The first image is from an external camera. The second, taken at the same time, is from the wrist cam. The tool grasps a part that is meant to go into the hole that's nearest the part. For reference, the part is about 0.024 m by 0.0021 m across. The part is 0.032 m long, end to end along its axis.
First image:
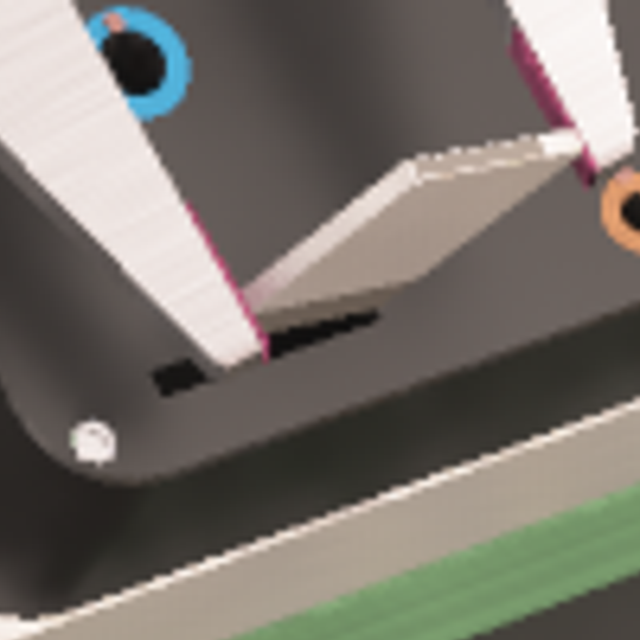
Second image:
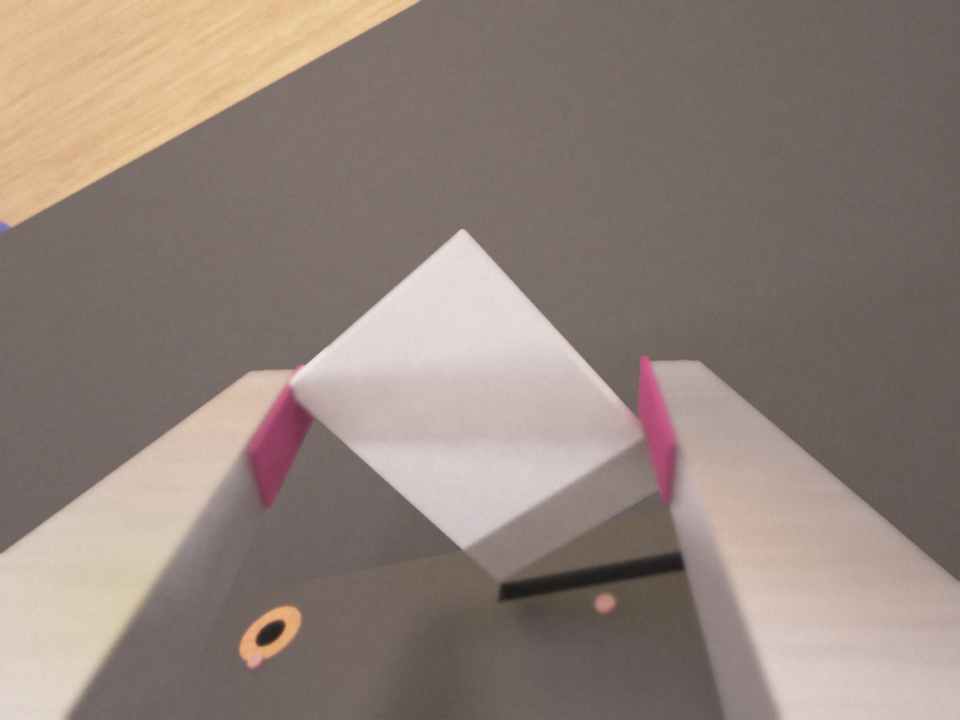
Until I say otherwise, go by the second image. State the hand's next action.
Swing the part's tail end 21° right and 6° towards the camera, pivoting on its leading end. Then slide it straight in.
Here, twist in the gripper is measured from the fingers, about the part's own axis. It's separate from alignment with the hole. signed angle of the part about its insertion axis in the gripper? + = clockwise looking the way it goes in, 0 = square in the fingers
+5°
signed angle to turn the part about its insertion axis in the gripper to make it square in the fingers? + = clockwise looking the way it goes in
-5°
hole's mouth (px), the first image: (267, 345)
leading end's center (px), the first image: (289, 317)
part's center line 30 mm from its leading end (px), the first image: (485, 164)
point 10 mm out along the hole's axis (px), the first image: (298, 305)
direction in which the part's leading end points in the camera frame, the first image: [-0.64, 0.30, 0.70]
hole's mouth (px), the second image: (604, 574)
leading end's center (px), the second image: (585, 527)
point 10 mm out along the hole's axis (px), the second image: (577, 505)
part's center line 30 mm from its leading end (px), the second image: (383, 328)
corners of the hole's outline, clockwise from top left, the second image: (500, 583), (717, 544), (722, 564), (497, 602)
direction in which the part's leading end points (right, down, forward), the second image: [0.67, 0.69, 0.27]
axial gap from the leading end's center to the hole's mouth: 7.0 mm
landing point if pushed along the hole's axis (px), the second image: (603, 574)
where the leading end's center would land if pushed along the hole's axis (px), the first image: (267, 345)
